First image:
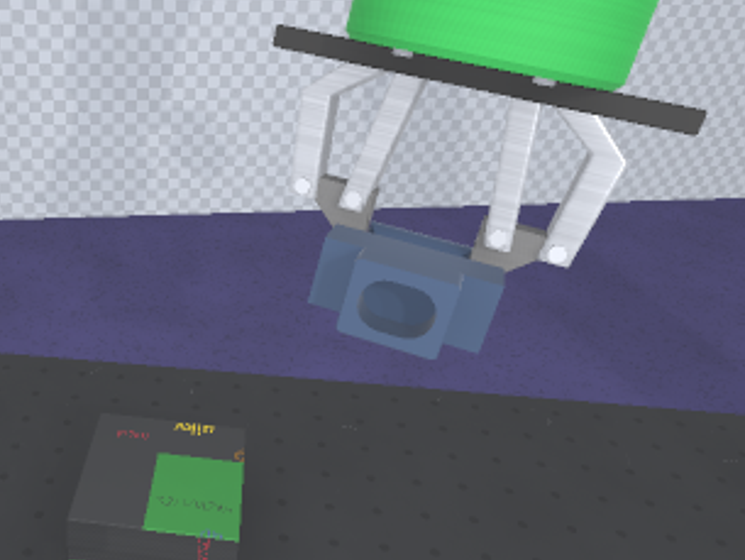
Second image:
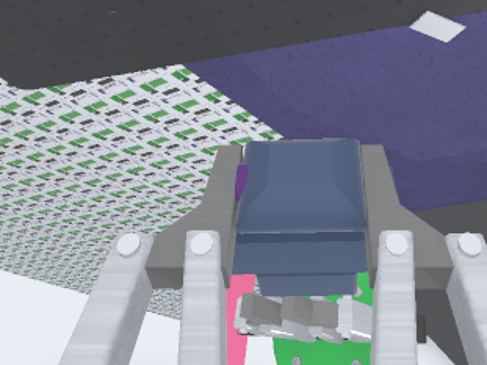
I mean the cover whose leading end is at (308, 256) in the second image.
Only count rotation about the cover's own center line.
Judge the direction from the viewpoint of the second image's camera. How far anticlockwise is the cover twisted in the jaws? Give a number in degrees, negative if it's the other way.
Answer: 0

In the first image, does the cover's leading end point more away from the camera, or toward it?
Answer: Toward
